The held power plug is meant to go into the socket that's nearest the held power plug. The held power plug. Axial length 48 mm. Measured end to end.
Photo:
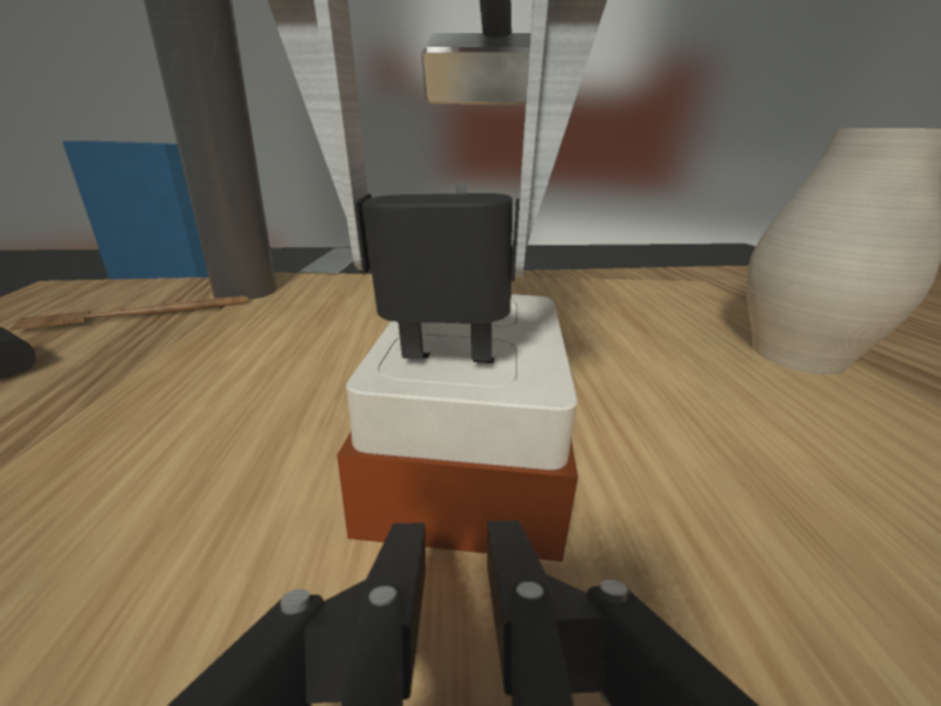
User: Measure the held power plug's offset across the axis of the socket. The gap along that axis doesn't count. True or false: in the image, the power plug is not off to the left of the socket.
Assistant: False
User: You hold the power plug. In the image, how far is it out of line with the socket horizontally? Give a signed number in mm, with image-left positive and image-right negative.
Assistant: +1.3 mm
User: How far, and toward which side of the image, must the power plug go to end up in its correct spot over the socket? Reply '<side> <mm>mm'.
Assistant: right 1.3mm
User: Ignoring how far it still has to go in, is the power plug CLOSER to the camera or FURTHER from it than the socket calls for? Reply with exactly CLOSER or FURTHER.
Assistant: CLOSER
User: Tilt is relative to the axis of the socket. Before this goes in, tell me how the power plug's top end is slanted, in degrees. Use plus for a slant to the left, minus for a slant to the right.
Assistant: +4°
